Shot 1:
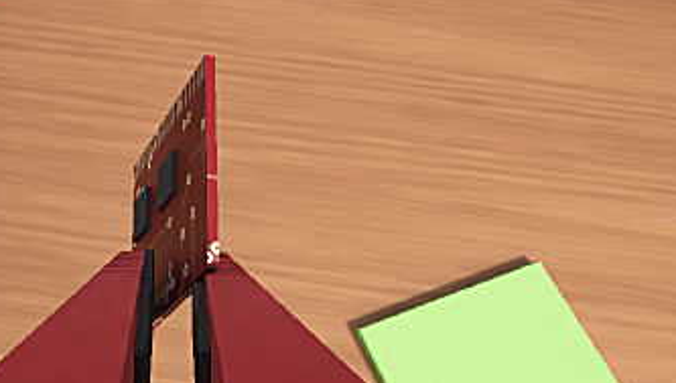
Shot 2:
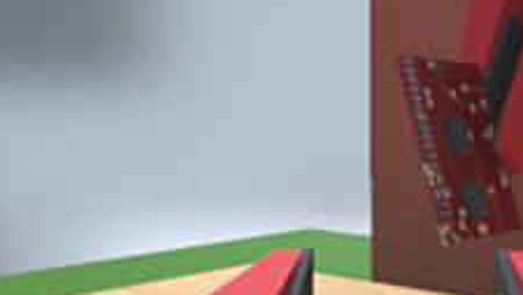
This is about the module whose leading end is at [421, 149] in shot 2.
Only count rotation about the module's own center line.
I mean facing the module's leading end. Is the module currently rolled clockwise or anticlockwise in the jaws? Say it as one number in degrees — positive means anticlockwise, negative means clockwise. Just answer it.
18
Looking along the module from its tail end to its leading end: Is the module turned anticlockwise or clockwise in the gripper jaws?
Clockwise
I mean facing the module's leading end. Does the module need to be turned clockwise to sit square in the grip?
Yes
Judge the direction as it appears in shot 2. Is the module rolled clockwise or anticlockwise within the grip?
Anticlockwise
